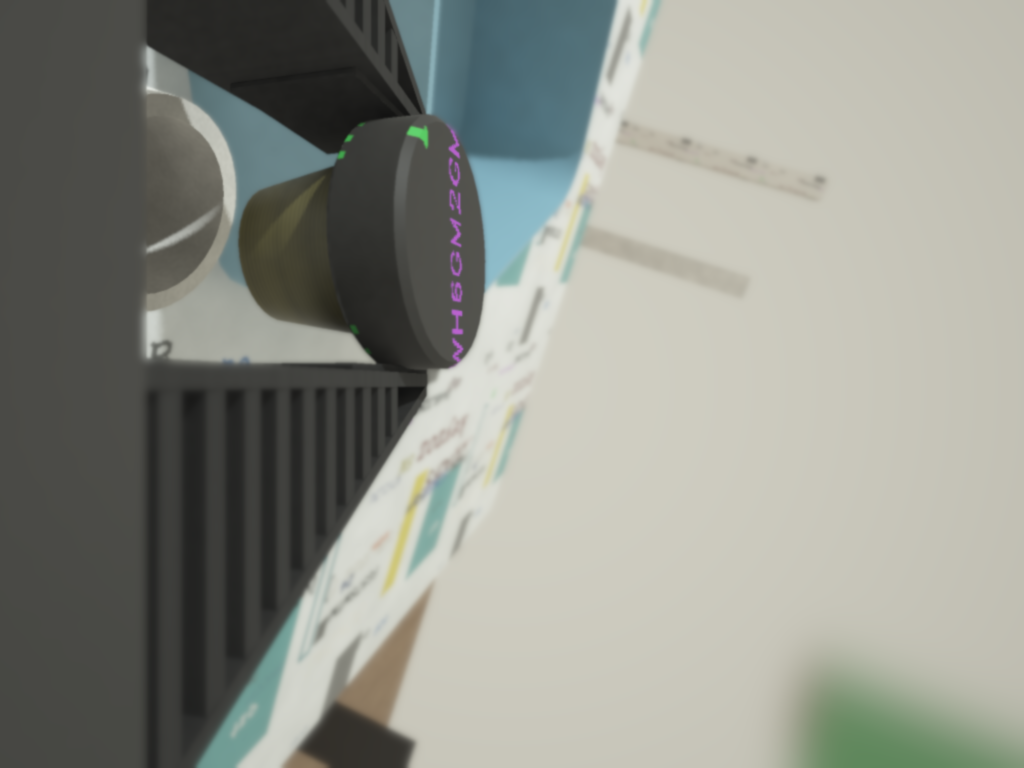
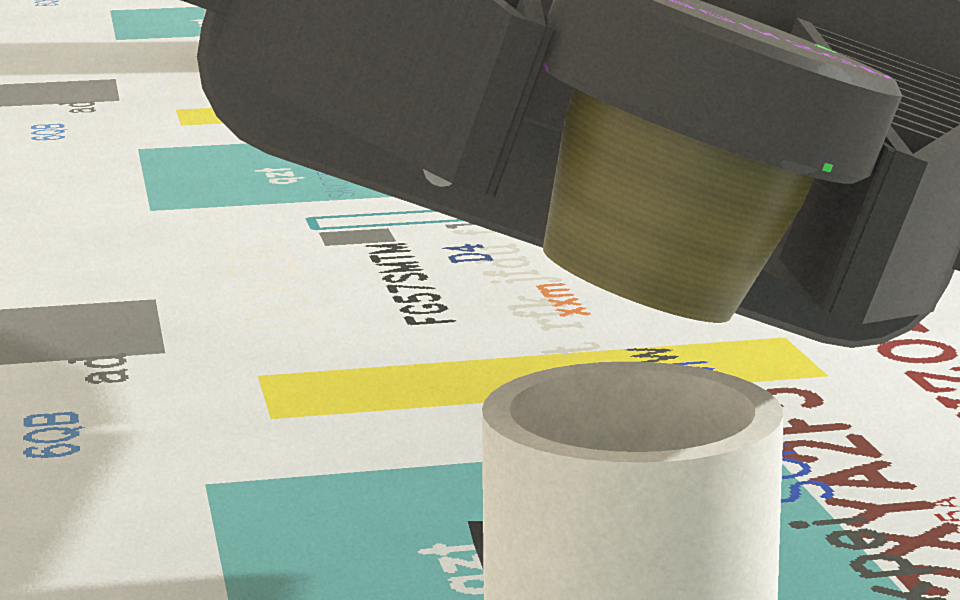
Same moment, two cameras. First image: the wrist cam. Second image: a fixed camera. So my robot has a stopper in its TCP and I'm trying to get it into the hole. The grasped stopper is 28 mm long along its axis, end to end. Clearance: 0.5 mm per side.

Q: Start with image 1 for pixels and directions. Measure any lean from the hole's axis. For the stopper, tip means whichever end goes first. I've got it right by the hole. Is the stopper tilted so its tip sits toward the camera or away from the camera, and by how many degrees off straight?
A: Tip away from the camera, 3°

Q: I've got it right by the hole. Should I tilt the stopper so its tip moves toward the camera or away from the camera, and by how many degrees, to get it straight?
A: Tip toward the camera, 3°

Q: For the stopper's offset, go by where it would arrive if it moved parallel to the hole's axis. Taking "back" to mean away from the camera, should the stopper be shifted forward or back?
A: forward

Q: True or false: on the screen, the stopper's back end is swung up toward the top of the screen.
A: True

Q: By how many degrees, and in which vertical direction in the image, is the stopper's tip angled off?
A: 20° down
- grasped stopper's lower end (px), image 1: (281, 255)
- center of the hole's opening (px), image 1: (160, 209)
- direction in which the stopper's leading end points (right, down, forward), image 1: [-0.97, 0.00, 0.25]
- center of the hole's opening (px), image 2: (631, 408)
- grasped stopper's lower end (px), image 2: (636, 282)
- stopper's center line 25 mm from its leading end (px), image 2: (726, 46)
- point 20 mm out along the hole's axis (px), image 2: (633, 224)
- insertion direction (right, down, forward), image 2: [0.01, 0.96, 0.29]
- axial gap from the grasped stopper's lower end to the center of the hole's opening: 15.9 mm
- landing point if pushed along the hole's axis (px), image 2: (635, 432)
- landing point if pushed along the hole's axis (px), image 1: (194, 224)
